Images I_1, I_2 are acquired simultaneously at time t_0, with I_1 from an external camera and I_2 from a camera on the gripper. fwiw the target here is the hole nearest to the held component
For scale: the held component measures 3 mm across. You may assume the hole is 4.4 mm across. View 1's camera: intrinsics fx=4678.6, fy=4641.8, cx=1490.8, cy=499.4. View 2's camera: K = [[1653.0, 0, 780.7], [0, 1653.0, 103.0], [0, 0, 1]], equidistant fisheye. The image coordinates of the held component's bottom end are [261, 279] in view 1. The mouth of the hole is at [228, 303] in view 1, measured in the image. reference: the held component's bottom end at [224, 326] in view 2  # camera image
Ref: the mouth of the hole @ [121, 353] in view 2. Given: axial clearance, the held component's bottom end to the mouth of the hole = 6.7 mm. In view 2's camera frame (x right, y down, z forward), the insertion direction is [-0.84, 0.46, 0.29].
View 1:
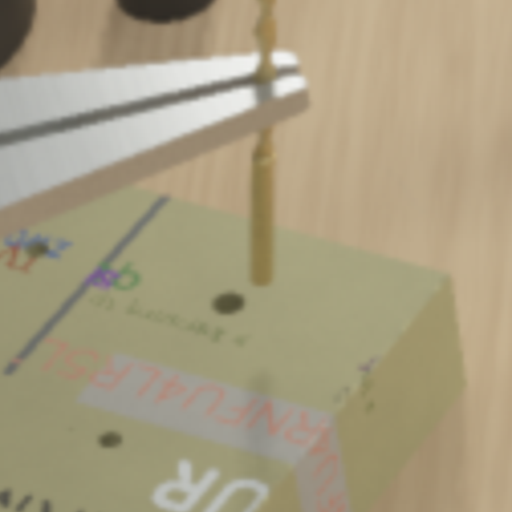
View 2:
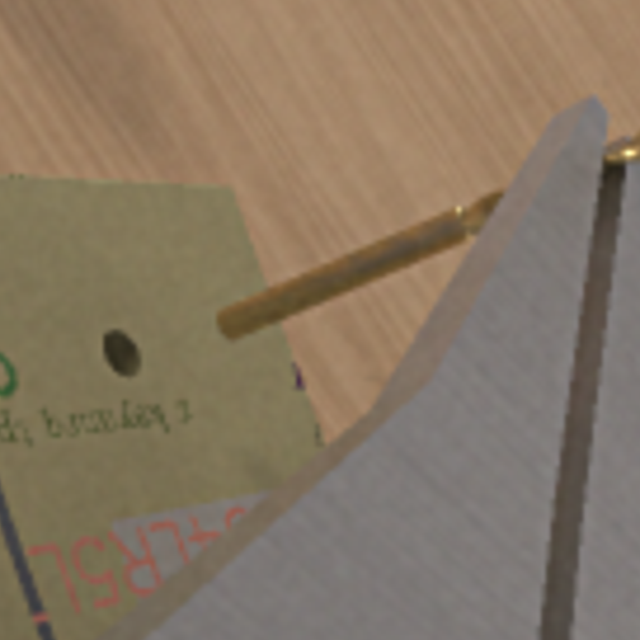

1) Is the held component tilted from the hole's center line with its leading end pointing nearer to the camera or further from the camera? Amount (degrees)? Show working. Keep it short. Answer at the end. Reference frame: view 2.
If it were straight, the held component would be seen about 53° from end-on
It's seen about 63° from end-on
Its rear end leans 63 - 53 = 10° further from the camera, so its leading end points nearer to the camera
Answer: nearer, 10°
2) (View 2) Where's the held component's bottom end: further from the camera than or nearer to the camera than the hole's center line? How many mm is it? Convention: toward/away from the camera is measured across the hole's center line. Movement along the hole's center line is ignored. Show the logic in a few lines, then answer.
View 2: leading end at [224, 326], hole at [121, 353]
View 1: leading end at [261, 279], hole at [228, 303]
Let g be the gap along the axis, d the offset away from view 2's camera, and s the offset downward in view 2
s ≈ 2.4 mm
In view 2 it looks 9.0 mm out along the axis: 0.76 g + 0.65 d - 0.01 s = 9.0
In view 1 it looks 4.8 mm across the axis (right is positive): 0.94 d - 0.35 s = 4.8
Solving: g = 6.7 mm, d = 6.0 mm
Answer: further, 6.0 mm
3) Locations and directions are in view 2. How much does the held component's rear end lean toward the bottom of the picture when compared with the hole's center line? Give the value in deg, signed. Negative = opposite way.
6
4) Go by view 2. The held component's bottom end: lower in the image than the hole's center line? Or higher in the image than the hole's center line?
lower
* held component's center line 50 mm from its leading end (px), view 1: [265, 11]
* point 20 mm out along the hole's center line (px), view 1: [206, 187]
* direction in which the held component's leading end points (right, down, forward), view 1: [-0.21, 0.63, 0.75]
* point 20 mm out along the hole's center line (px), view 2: [284, 256]
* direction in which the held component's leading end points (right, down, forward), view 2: [-0.91, 0.39, 0.12]
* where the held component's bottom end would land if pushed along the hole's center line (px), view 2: [173, 355]
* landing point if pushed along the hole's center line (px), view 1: [268, 318]
